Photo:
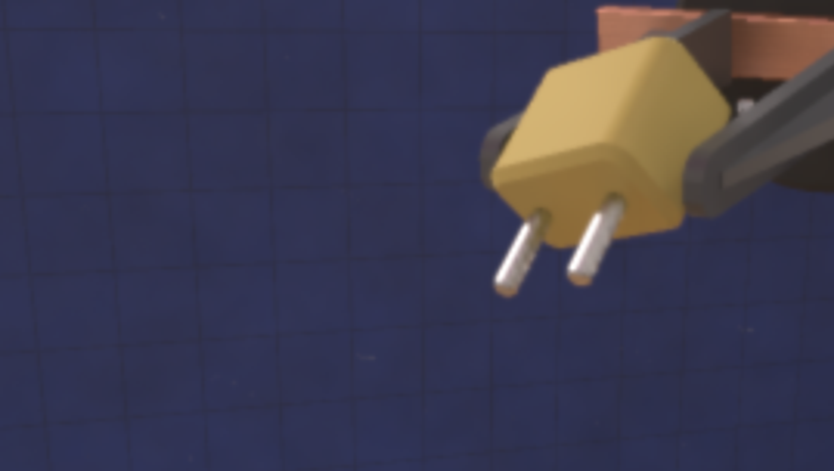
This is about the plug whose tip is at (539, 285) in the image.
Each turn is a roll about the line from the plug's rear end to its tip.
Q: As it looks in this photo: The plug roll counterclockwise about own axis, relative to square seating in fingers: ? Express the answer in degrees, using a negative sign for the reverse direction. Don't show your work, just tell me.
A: +22
